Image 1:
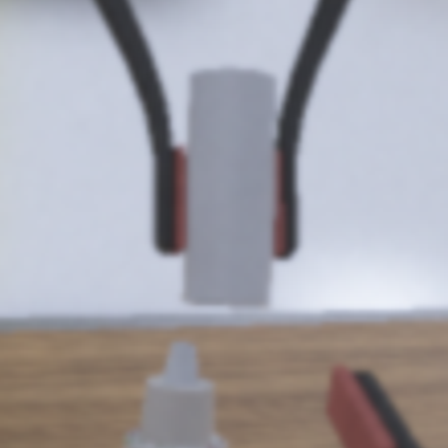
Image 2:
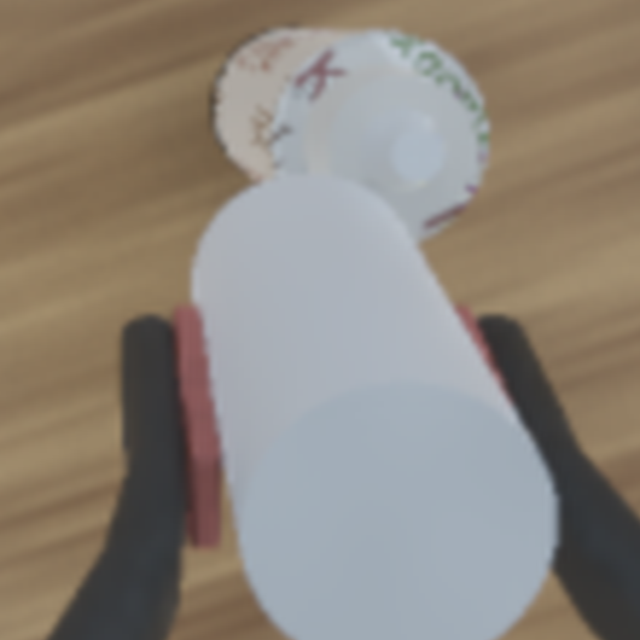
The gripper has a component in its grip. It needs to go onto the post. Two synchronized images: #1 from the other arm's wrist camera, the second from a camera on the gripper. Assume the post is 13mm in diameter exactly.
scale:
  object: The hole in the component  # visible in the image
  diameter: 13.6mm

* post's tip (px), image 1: (183, 344)
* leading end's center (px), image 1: (226, 305)
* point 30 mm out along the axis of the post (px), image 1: (195, 169)
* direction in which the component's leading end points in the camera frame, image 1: [-0.05, 1.00, -0.03]
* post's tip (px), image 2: (418, 155)
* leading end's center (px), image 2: (304, 280)
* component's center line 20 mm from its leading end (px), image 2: (341, 379)
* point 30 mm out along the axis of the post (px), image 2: (511, 191)
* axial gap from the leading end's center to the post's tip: 5.8 mm
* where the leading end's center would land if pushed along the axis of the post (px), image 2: (294, 270)
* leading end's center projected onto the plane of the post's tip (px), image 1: (223, 337)
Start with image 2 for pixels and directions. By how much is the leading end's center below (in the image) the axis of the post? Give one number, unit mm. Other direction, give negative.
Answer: 8.6
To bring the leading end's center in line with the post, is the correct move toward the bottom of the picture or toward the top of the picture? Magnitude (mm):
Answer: 8.6 mm up
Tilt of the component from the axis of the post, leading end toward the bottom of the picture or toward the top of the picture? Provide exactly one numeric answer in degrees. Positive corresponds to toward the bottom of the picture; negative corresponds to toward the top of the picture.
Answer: -10
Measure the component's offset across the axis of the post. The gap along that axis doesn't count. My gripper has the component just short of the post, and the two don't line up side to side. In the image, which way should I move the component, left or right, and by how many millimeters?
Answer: Right, 9.1 mm
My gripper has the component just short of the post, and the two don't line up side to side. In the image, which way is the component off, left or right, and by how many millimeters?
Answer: Left, 9.1 mm
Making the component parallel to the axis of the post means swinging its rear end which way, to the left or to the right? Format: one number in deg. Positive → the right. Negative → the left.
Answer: 0
